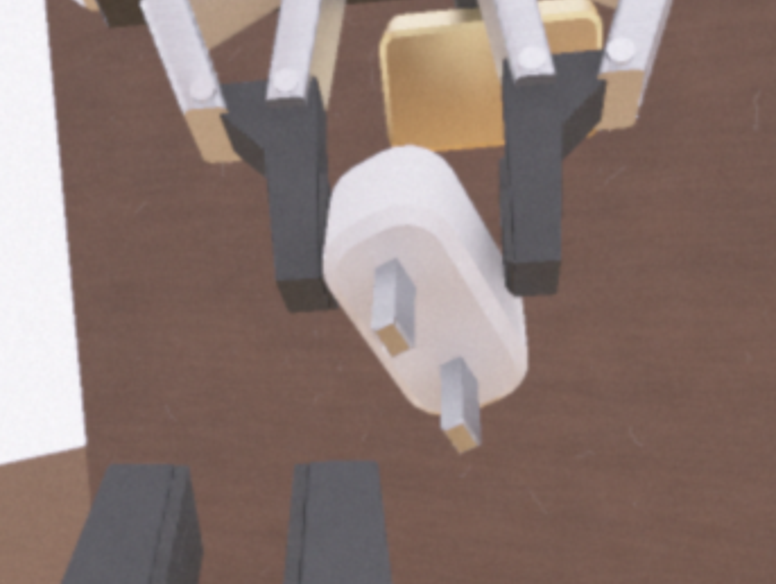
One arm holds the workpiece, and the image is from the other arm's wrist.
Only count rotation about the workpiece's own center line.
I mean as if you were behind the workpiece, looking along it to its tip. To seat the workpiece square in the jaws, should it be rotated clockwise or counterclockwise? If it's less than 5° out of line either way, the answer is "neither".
Counterclockwise
